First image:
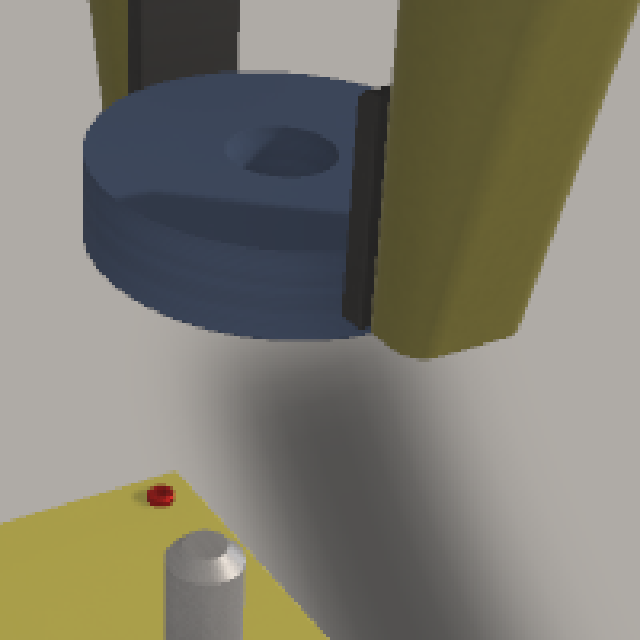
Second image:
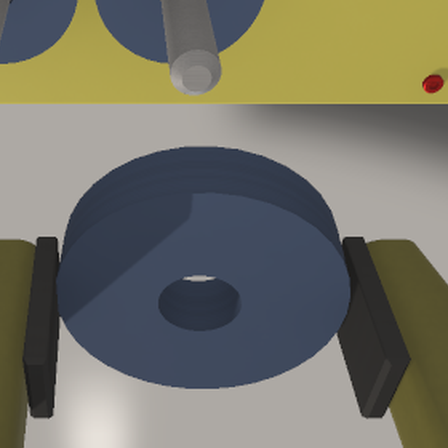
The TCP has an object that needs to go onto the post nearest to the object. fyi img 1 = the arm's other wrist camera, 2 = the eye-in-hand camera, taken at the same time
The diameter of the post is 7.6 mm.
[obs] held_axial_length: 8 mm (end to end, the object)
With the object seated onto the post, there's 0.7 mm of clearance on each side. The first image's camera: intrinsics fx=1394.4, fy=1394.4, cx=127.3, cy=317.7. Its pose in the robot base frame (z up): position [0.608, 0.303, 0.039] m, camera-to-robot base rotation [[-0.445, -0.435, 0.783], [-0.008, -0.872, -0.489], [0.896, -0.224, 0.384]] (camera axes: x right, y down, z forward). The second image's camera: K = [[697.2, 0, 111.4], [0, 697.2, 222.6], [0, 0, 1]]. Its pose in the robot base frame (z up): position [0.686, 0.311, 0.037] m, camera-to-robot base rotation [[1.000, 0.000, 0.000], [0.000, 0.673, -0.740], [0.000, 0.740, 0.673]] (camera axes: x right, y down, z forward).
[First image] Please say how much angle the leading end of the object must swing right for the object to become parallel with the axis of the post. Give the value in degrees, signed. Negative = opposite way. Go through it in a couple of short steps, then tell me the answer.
Leading end at (273, 236)
10 mm back along its center line: (284, 125)
If it were straight, that would be at (279, 121)
The difference has a component of 5.0 px right
At about 12.8 px/mm, that's 5.0 / 12.8 = 0.4 mm
Its rear end leans asin(0.4 / 10) = 2° that way, so its leading end points left
Final answer: 2

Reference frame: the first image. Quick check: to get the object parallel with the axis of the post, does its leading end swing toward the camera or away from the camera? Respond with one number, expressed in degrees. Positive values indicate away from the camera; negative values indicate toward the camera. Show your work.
If it were straight, the object would be seen about 64° from end-on
It's seen about 61° from end-on
Its rear end leans 64 - 61 = 3° toward the camera, so its leading end points away from the camera
Final answer: -3
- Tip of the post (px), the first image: (205, 544)
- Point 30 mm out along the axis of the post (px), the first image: (212, 258)
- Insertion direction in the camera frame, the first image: [0.01, 0.87, 0.49]
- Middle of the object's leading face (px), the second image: (198, 254)
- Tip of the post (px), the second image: (196, 78)
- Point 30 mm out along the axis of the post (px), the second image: (220, 214)
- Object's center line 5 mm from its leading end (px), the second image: (199, 285)
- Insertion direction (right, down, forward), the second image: [0.00, -0.67, 0.74]
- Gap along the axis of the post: 32.1 mm
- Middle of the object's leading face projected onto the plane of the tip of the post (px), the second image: (178, 104)
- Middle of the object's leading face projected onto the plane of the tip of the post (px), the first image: (258, 545)

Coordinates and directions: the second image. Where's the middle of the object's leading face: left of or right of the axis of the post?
Left
